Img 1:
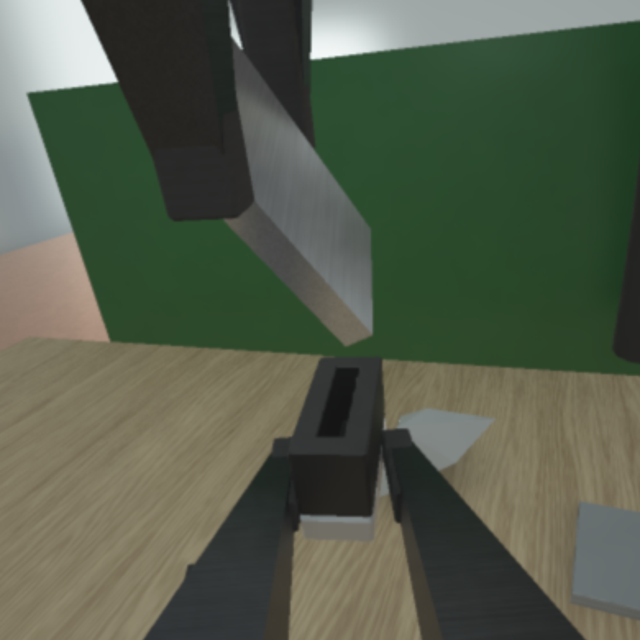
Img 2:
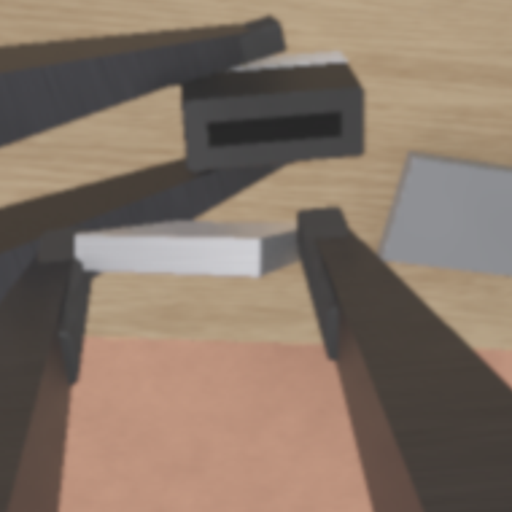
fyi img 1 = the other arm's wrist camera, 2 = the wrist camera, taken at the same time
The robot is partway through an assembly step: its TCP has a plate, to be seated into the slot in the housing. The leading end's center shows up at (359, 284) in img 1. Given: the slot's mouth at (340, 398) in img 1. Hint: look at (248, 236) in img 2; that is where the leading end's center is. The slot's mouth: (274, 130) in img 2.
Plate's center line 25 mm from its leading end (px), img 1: (271, 176)
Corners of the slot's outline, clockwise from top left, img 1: (336, 366), (359, 366), (343, 436), (316, 436)
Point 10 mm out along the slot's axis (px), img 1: (335, 360)
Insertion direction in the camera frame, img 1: [0.07, 0.84, 0.54]
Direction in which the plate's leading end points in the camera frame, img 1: [0.53, 0.51, 0.68]
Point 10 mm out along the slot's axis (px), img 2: (280, 148)
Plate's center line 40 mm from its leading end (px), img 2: (169, 253)
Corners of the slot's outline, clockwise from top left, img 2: (207, 123), (340, 112), (340, 136), (209, 147)
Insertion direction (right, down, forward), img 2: [-0.06, -0.42, 0.91]
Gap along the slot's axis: 31.1 mm
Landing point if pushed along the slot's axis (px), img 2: (235, 166)
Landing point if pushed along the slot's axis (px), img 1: (370, 421)

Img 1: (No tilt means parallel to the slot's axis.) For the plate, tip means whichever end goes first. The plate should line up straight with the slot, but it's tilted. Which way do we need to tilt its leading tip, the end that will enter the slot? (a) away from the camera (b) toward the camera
b

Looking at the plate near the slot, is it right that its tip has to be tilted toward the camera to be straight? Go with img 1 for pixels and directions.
Yes

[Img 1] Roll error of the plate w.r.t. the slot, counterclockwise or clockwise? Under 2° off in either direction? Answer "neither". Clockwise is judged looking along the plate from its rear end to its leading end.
neither

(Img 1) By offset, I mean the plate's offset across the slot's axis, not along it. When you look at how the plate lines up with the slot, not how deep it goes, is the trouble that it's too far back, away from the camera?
No

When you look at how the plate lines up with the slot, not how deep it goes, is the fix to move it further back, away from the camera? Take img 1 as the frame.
Yes

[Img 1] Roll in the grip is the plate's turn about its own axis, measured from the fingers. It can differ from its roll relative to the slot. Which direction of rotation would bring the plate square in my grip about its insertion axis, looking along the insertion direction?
Counterclockwise

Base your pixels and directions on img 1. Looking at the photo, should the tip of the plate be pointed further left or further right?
It should be pointed further left.
